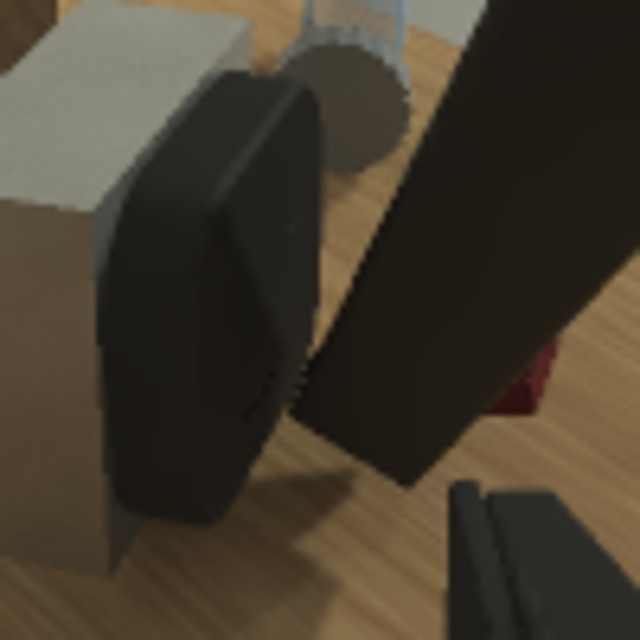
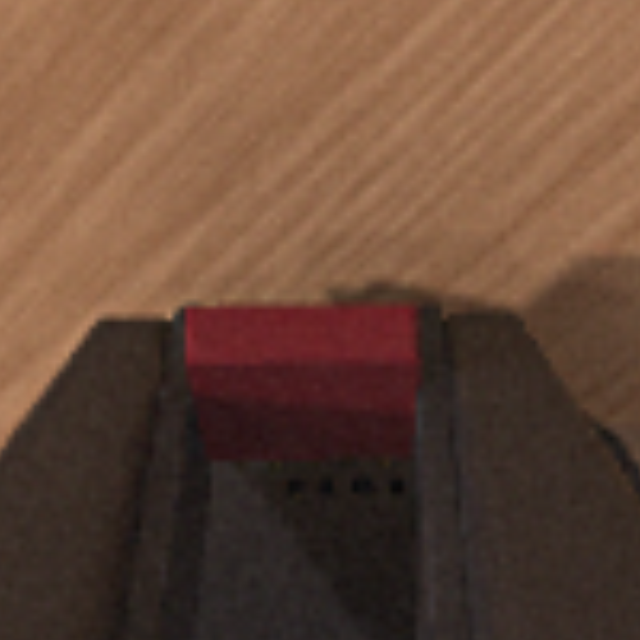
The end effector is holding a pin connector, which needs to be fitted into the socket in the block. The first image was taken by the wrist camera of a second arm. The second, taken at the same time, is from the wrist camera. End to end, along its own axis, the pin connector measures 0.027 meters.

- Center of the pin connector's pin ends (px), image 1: (301, 376)
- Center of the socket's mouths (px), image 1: (264, 388)
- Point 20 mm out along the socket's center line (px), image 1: (448, 423)
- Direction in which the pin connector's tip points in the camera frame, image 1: [-0.91, 0.12, 0.40]
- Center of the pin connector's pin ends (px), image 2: (313, 461)
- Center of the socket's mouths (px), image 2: (363, 485)
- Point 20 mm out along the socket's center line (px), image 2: (362, 321)
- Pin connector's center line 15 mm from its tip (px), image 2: (307, 395)
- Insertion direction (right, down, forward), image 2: [0.00, 0.74, 0.68]
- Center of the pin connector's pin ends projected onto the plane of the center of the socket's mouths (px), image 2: (313, 485)
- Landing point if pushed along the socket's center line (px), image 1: (274, 371)
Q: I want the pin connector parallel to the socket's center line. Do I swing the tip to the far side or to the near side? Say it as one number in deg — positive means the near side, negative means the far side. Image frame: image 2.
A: 15
